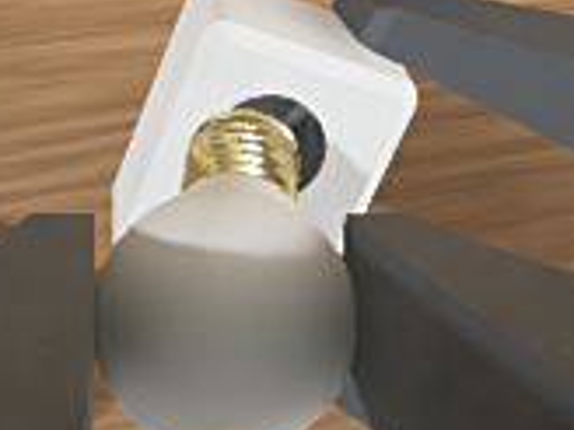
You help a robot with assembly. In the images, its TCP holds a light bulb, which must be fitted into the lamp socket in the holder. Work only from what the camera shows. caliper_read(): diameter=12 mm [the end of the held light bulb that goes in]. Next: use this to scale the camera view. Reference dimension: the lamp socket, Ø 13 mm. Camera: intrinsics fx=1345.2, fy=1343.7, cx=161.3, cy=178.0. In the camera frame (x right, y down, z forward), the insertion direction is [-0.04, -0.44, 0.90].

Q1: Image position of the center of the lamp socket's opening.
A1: [267, 149]
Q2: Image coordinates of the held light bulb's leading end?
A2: [243, 153]
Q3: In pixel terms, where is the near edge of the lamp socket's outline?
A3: [254, 96]
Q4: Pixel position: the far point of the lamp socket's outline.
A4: [279, 200]
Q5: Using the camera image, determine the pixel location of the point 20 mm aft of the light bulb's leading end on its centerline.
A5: [229, 275]
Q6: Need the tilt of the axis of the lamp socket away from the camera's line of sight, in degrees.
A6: 26
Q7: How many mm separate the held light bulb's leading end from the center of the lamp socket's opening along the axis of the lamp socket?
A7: 4.0 mm
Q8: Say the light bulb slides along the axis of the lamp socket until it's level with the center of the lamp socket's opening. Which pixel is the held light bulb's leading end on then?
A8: [239, 137]
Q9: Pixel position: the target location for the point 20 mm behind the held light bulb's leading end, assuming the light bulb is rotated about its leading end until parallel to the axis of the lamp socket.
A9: [263, 245]
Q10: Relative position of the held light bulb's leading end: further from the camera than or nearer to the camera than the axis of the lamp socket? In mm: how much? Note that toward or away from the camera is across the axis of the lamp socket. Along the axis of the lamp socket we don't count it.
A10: 2.2 mm nearer
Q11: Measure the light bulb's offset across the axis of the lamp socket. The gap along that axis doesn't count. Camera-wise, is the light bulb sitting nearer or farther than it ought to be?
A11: nearer
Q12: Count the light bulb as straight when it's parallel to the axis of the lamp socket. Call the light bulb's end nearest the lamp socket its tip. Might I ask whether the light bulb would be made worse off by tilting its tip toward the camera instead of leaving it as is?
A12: Yes
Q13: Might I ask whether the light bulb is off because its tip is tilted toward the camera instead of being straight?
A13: Yes
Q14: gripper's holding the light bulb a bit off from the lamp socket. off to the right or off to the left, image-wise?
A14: to the left
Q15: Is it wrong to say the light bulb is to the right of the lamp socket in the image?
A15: Yes
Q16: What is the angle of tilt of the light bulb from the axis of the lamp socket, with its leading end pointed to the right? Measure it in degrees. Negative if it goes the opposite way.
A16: 11
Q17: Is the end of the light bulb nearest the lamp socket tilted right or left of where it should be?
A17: right
